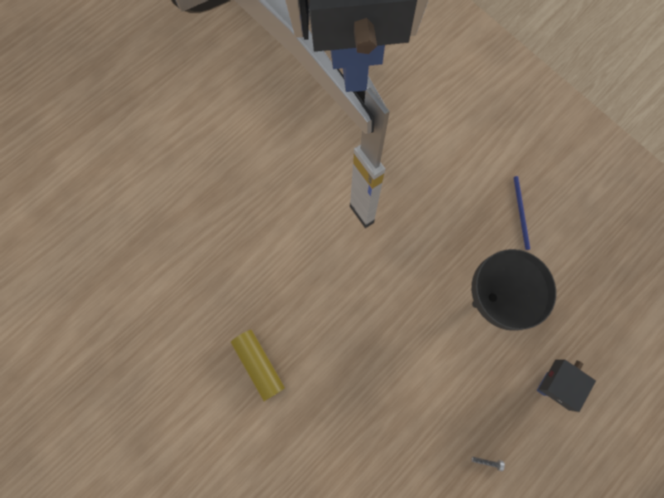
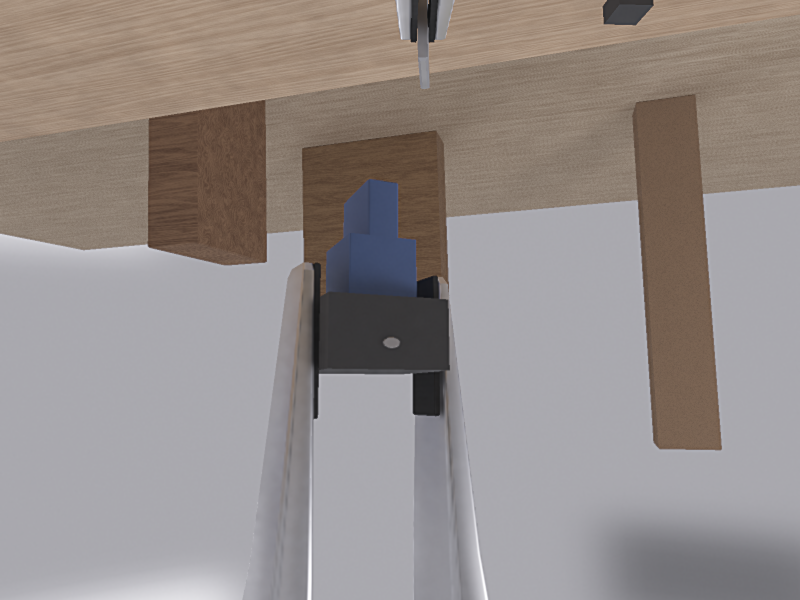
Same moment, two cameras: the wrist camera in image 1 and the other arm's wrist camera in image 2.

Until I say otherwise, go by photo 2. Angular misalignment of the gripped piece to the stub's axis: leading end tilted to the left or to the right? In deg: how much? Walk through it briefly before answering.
Leading end at [369, 193]
30 mm back along its center line: [369, 325]
If it were straight, that would be at [369, 325]
The difference has a component of 0.9 px to the left
At about 4.58 px/mm, that's 0.9 / 4.58 = 0.2 mm
Its rear end leans asin(0.2 / 30) = 0° that way
So: 0°
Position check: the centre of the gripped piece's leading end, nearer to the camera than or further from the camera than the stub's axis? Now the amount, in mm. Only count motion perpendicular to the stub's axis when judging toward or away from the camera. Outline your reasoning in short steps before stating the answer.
Photo 2: leading end at [369, 193], stub at [424, 75]
Photo 1: leading end at [353, 68], stub at [377, 99]
Let g be the gap along the axis, d the offset away from photo 2's camera, and s the offset to the right in photo 2
s ≈ -12.8 mm
In photo 2 it looks 24.5 mm out along the axis: 0.86 g + 0.5 d + 0.03 s = 24.5
In photo 1 it looks 8.6 mm out along the axis: 0.57 g - 0.66 d + 0.5 s = 8.6
Solving: g = 28.1 mm, d = 1.5 mm
So: 1.5 mm further
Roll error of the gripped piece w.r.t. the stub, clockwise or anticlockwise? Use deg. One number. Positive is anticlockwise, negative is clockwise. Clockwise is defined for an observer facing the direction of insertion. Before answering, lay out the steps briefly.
Across its leading end, its midline runs from [355, 191] to [383, 195]
Matched to the stub, that would run from [354, 193] to [384, 193]
So it's rolled about 27° clockwise
So: -27
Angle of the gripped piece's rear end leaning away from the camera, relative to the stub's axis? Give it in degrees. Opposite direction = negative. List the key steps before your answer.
Leading end at [369, 193]
30 mm back along its center line: [369, 325]
If it were straight, that would be at [369, 325]
The difference has a component of 0.0 px nearer to the camera
At about 0.59 px/mm, that's 0.0 / 0.59 = 0.0 mm
Its rear end leans asin(0.0 / 30) = 0° that way
So: 0
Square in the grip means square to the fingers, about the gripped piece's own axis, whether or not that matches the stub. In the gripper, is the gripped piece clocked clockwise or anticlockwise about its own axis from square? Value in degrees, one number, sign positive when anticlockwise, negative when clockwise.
6
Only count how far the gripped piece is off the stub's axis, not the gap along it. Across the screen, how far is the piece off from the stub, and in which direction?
12.8 mm to the left
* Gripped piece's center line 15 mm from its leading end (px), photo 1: [354, 35]
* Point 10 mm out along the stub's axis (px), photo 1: [380, 83]
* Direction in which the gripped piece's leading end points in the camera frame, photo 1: [0.01, 0.29, 0.96]
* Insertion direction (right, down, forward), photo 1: [0.01, 0.29, 0.96]
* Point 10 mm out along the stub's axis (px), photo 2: [424, 115]
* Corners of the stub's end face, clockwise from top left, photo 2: [420, 61], [425, 61], [427, 88], [422, 88]
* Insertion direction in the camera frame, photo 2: [-0.01, -0.99, 0.16]
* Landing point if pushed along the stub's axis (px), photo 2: [369, 79]
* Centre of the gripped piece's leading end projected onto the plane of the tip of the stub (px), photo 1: [350, 116]
